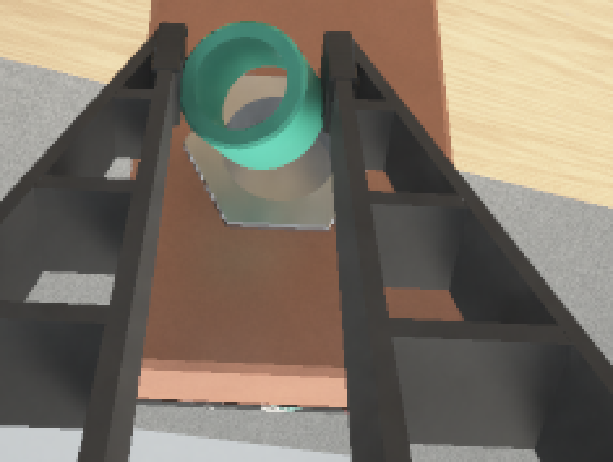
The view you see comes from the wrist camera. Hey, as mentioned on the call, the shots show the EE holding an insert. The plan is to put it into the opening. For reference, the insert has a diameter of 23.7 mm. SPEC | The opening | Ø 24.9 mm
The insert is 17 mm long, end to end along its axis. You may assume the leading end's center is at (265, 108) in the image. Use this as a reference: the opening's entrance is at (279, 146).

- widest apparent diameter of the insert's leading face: 123 px
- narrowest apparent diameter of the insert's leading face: 113 px
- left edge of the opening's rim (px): (221, 139)
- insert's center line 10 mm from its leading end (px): (250, 93)
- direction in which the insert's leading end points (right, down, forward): [0.27, 0.35, 0.90]
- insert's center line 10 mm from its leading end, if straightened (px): (268, 80)
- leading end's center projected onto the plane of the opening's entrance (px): (260, 156)
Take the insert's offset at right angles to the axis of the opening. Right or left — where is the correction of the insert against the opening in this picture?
Right
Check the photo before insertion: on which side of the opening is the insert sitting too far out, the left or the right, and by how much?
The left, 4 mm
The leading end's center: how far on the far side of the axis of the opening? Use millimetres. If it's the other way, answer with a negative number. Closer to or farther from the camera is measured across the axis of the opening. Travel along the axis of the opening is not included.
-3
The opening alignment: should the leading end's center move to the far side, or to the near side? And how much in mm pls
3 mm to the far side
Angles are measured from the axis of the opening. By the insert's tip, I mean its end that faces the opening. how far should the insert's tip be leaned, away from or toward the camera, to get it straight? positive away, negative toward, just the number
-16°
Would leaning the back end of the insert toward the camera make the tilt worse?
Yes
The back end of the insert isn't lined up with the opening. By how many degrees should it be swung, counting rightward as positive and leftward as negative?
+16°
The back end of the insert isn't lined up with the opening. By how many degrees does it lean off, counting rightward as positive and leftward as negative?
-16°
